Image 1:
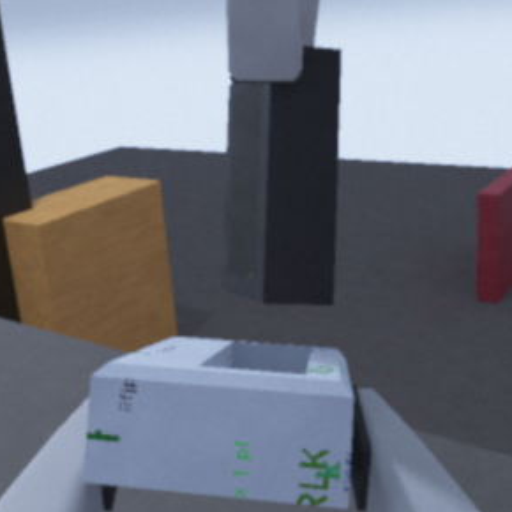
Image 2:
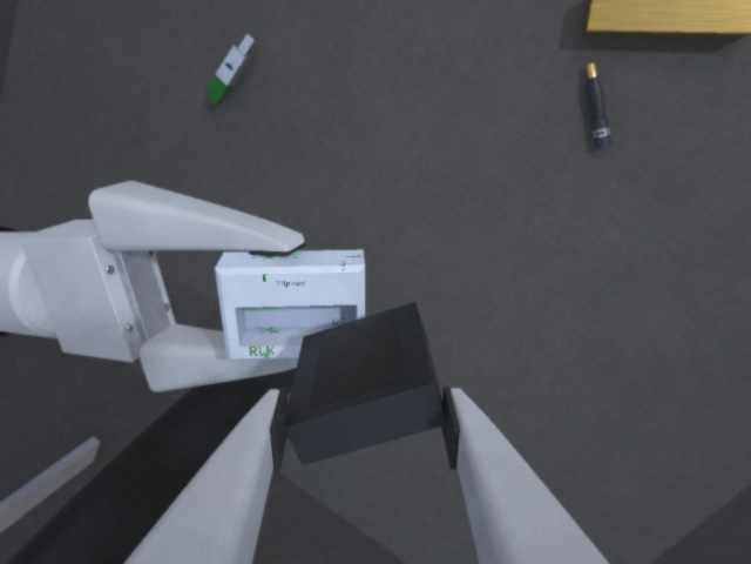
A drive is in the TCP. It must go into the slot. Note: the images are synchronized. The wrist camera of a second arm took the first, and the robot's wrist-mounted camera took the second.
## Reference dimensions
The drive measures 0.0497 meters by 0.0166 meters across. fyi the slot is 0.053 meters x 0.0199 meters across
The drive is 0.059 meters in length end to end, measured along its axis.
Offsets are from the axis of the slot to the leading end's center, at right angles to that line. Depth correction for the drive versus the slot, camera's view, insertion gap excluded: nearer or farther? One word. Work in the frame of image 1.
nearer
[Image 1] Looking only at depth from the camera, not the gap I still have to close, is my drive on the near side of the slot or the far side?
It's on the far side.
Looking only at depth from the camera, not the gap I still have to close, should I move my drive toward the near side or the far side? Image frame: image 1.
Toward the near side.
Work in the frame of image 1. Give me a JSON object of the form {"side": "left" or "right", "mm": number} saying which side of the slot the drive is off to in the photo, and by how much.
{"side": "right", "mm": 0.9}
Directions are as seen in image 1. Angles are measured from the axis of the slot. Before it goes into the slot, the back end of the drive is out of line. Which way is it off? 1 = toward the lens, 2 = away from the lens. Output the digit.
1
